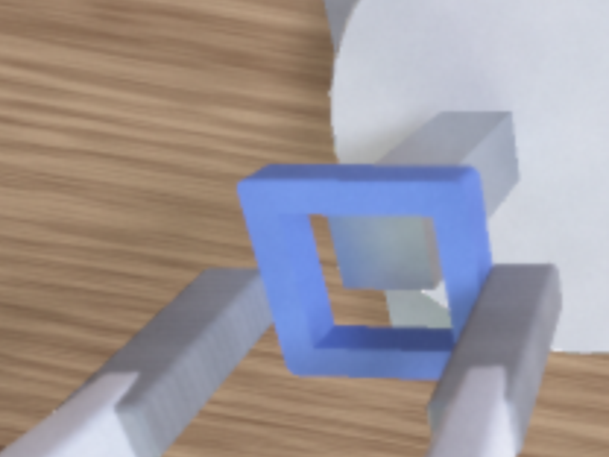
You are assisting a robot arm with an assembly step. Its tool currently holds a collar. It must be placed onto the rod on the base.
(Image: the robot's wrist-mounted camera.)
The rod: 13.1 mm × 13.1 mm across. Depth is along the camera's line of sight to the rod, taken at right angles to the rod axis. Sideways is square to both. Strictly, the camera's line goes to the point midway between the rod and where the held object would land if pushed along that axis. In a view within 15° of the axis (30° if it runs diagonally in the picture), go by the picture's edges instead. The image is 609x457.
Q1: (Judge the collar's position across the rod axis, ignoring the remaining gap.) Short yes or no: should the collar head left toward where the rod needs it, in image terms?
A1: Yes
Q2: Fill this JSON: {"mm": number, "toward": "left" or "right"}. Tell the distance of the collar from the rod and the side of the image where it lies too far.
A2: {"mm": 2.4, "toward": "right"}
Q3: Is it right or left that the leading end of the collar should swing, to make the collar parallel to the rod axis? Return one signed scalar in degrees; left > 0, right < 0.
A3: 0
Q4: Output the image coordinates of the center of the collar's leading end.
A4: (390, 264)
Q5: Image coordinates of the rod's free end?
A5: (380, 247)
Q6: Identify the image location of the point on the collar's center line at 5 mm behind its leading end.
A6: (373, 281)
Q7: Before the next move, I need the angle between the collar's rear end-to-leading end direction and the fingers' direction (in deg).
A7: 5°
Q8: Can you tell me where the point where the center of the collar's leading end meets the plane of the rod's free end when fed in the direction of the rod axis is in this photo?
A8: (394, 258)
